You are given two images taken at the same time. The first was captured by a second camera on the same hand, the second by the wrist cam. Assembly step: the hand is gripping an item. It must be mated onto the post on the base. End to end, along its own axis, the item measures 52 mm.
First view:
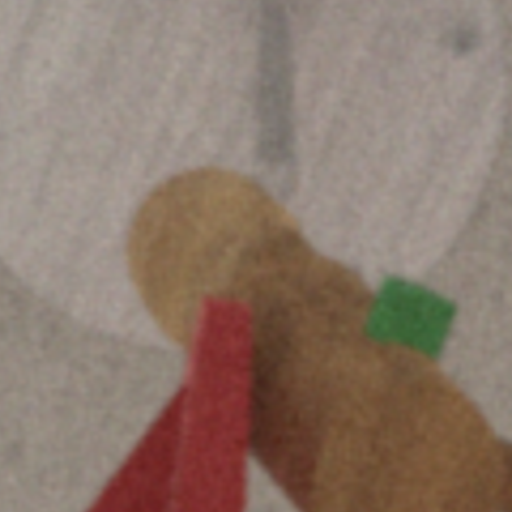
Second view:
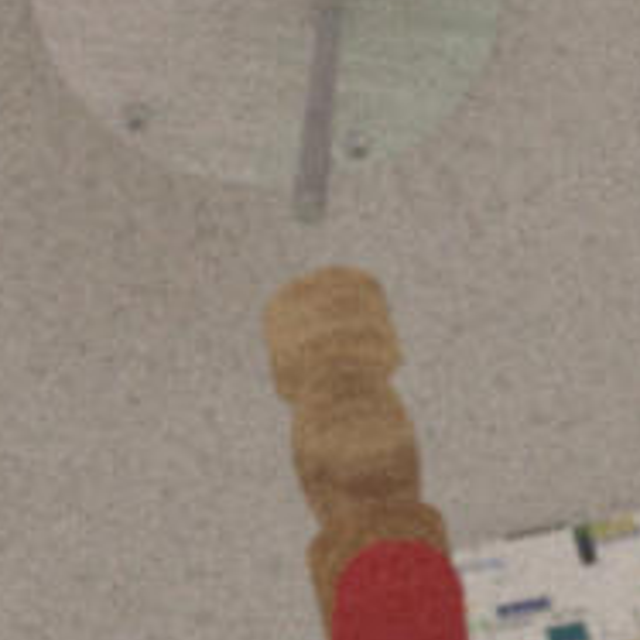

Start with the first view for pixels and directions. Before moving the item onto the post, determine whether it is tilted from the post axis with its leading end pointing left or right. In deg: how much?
Left, 16 deg

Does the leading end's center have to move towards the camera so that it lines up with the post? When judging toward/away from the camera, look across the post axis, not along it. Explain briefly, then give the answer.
The first view: leading end at (205, 246), post at (275, 181)
The second view: leading end at (323, 306), post at (308, 212)
Let g be the gap along the axis, d the offset away from the first view's camera, and s the offset to the right in the first view
s ≈ -7.2 mm
In the first view it looks 6.2 mm out along the axis: 0.4 g + 0.92 d + 0.05 s = 6.2
In the second view it looks 11.1 mm out along the axis: 0.6 g + 0.24 d + 0.76 s = 11.1
Solving: g = 30.0 mm, d = -5.9 mm
=> No

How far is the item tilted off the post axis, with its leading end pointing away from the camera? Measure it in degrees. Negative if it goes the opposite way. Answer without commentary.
11

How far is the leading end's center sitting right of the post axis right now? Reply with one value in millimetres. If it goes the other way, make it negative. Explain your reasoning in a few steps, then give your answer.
Leading end at (205, 246), post at (275, 181)
Gap along the axis ≈ 30.0 mm
Pushed straight on, it lands at (217, 131)
Its miss has a component of 60.4 px left
Scale that way ≈ 8.44 px/mm
Offset = 60.4 / 8.44 = 7.2 mm
=> -7.2

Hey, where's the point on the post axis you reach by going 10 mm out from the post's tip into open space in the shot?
(275, 217)

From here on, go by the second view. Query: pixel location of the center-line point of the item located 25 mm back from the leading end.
(367, 503)

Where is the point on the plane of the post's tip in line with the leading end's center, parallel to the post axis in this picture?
(335, 167)
